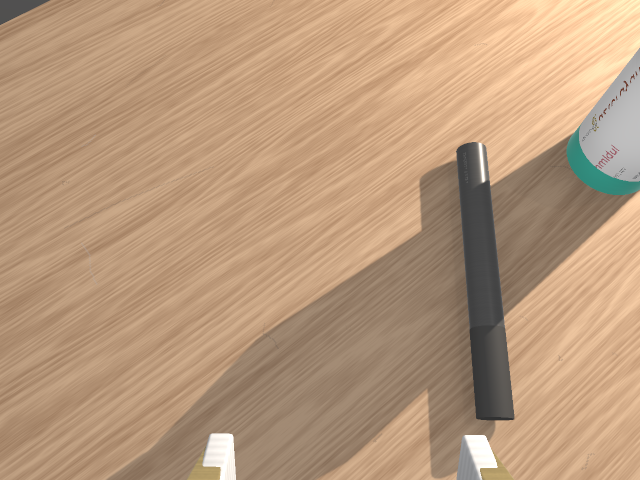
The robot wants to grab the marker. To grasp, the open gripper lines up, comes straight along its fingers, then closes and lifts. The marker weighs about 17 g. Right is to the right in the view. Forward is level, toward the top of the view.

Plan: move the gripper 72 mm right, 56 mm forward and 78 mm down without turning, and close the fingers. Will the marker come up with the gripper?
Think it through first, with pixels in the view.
Open fingertips: (420, 329) and (557, 330)
Their height above the table: 10 mm
Way in: clear.
The fingers overlap it by 16 mm from their tips.
Width at the pads: 16 mm
Once gripped, the pads press on it head-on.
Weight: about 17 g
Center of mass: (481, 270)
The pads can hold that.
Answer: Yes

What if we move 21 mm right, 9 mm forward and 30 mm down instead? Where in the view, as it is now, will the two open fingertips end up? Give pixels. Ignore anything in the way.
(310, 430) and (494, 431)

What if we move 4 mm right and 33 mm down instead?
(258, 458) and (444, 459)
